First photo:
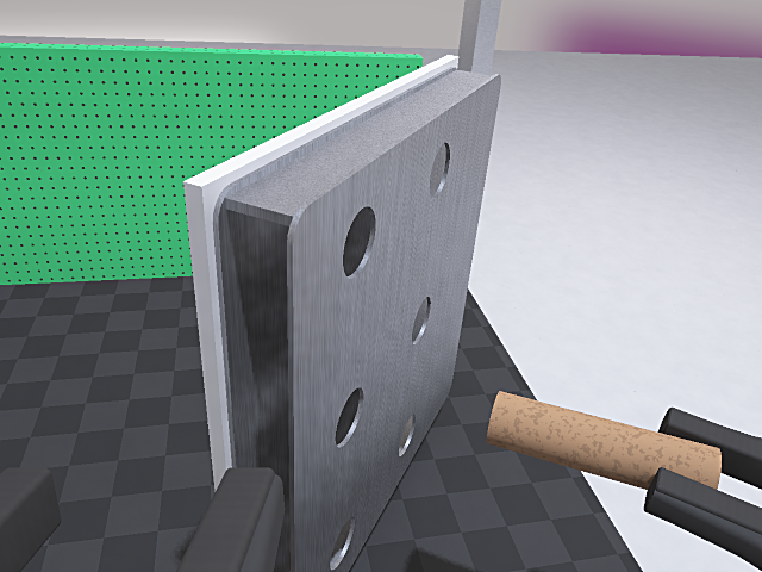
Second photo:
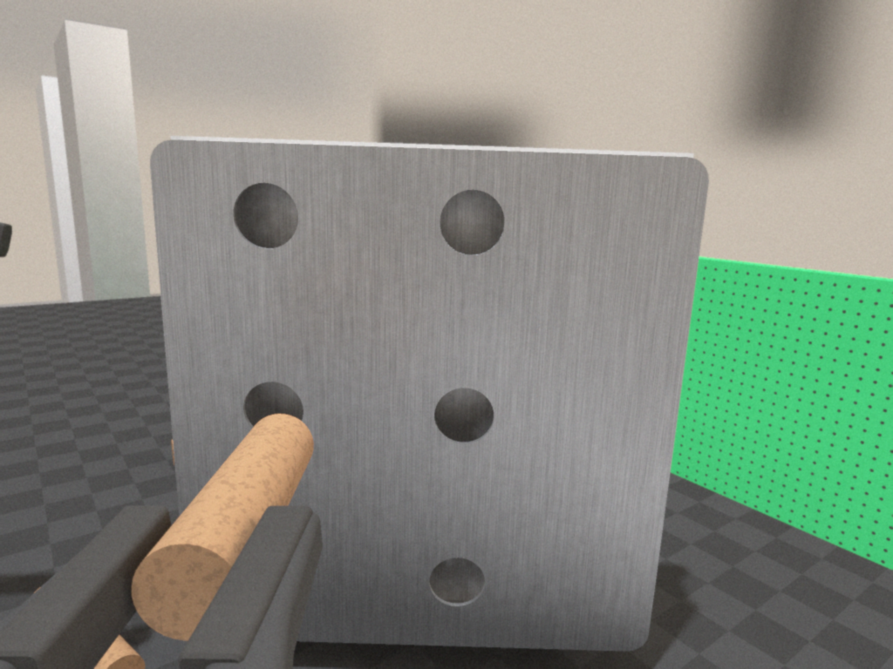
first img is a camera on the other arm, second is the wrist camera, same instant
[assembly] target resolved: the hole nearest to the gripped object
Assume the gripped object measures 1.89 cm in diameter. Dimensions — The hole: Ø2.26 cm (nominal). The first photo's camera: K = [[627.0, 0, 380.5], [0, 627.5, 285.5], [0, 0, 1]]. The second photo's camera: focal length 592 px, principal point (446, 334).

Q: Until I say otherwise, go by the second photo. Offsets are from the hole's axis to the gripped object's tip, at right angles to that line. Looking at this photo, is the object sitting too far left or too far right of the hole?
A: It's sitting too far right.
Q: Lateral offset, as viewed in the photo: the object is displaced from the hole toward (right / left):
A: Right
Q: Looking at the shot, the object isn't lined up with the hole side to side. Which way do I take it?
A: Left
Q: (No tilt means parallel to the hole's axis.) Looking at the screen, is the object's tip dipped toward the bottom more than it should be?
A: Yes
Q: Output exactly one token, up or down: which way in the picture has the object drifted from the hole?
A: up
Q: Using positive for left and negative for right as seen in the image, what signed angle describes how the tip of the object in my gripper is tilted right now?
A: 2°
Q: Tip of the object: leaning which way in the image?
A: Left
